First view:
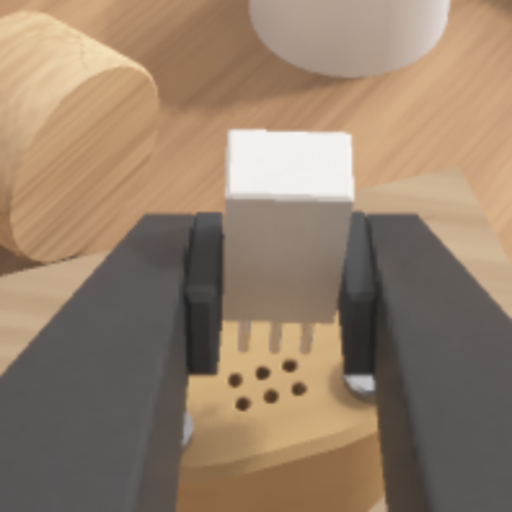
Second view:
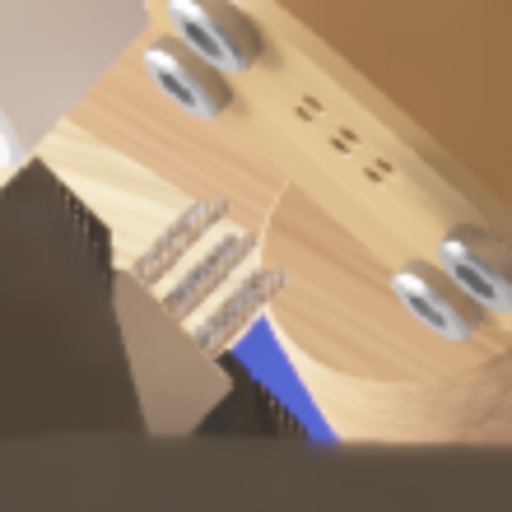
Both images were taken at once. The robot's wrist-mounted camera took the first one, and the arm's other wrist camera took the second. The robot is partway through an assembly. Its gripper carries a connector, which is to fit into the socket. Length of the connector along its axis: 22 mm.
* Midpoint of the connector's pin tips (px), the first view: [274, 335]
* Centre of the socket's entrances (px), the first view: [266, 384]
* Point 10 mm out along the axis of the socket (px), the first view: [264, 319]
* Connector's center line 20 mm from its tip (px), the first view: [287, 183]
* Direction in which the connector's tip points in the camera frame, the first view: [-0.05, 0.59, 0.81]
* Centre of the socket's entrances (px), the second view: [345, 142]
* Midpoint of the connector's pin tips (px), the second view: [243, 237]
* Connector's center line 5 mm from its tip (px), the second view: [180, 302]
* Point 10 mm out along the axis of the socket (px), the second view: [226, 275]
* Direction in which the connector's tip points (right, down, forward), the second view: [0.67, -0.69, 0.27]
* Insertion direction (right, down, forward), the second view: [0.65, -0.73, 0.23]
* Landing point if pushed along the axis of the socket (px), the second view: [337, 132]
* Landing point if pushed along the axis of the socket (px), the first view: [274, 386]
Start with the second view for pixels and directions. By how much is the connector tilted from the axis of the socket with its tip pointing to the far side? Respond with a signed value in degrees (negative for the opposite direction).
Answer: 3
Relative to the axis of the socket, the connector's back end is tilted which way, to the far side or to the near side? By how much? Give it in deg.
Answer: Near side, 3 degrees
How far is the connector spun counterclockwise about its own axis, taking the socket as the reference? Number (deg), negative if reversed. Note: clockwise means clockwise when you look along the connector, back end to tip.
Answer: -17
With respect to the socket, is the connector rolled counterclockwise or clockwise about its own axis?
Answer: Clockwise
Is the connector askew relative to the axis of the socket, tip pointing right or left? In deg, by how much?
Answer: Right, 2 degrees
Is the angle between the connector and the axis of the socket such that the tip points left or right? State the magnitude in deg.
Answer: Right, 2 degrees
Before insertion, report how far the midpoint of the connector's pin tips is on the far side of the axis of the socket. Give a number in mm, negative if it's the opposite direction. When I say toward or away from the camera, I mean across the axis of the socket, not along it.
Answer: -0.4
